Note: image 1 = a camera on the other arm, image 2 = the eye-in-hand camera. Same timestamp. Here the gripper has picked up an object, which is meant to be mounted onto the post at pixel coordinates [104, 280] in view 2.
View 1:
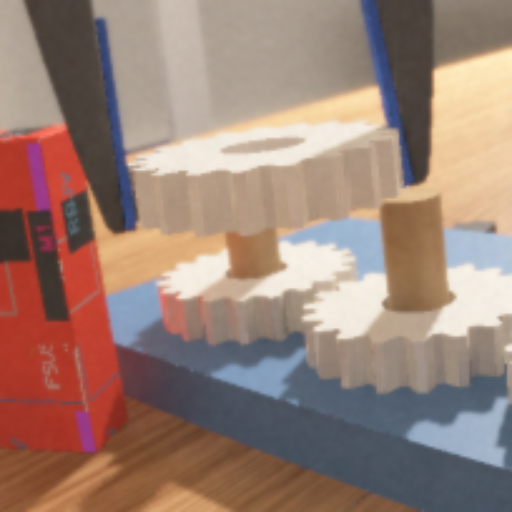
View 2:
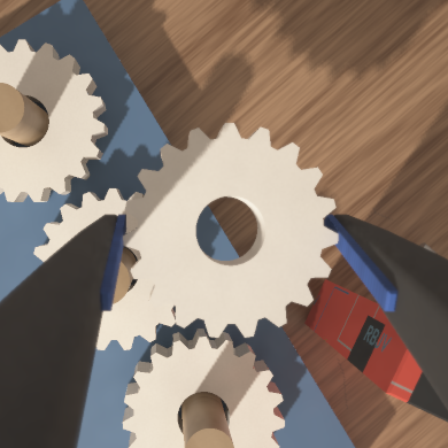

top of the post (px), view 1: (408, 194)
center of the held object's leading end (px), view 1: (269, 201)
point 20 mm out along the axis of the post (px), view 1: (399, 103)
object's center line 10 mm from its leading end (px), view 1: (263, 150)
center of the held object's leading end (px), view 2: (225, 228)
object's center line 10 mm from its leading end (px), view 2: (230, 230)
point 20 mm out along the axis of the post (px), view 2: (95, 292)
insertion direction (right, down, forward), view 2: [0.00, 0.00, 1.00]
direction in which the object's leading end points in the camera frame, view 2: [0.00, 0.00, 1.00]
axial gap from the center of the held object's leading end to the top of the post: 6.6 mm
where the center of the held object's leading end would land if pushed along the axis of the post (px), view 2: (222, 227)
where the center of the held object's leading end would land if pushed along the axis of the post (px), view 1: (273, 234)

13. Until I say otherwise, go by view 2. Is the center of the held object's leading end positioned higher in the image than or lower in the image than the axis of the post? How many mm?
14.7 mm higher
